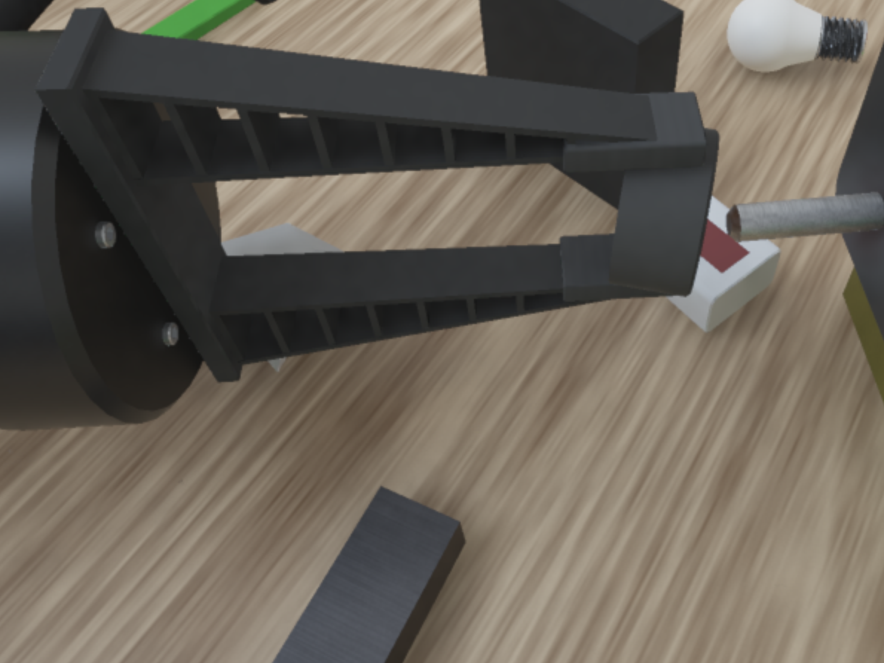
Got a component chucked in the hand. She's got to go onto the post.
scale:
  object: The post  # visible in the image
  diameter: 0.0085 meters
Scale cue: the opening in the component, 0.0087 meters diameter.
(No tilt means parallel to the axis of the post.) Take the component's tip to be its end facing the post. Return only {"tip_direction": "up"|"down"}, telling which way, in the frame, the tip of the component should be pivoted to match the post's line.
{"tip_direction": "up"}

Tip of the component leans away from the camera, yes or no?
No

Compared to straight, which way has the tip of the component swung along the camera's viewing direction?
Toward the camera

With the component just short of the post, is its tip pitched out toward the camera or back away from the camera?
Out toward the camera

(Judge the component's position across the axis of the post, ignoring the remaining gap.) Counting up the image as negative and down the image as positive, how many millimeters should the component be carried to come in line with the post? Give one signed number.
+3 mm

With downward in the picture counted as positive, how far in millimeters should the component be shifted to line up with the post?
+3 mm

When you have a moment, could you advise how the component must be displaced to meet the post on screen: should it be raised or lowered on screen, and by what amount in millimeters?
Lowered, 3 mm
